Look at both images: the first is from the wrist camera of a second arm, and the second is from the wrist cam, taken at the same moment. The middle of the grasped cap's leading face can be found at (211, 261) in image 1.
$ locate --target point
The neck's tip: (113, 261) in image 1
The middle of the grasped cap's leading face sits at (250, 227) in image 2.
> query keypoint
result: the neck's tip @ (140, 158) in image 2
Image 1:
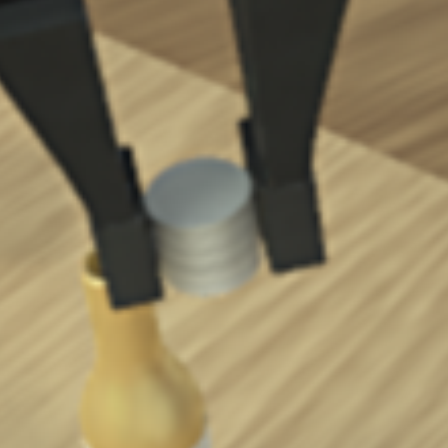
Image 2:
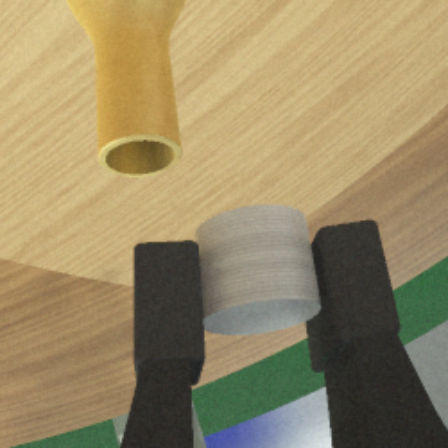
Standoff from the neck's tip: 7.1 mm
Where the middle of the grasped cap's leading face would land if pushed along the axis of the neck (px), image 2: (243, 187)
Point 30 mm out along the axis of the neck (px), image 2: (154, 365)
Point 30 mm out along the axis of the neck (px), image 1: (85, 120)
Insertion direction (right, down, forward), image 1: [0.19, 0.71, 0.68]
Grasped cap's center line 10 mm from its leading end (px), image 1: (201, 214)
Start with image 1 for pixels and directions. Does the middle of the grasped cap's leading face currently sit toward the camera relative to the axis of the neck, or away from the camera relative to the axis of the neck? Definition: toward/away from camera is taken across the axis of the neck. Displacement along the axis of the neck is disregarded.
Toward
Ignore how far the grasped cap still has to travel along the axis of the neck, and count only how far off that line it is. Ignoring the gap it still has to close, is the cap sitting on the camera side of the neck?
Yes
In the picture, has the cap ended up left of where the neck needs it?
No
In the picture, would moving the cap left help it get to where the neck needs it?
Yes
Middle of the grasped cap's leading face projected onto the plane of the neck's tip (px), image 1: (215, 293)
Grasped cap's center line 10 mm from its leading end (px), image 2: (257, 288)
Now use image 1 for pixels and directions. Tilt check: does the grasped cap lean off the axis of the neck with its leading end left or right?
Right
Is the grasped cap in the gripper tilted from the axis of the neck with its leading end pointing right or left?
Right
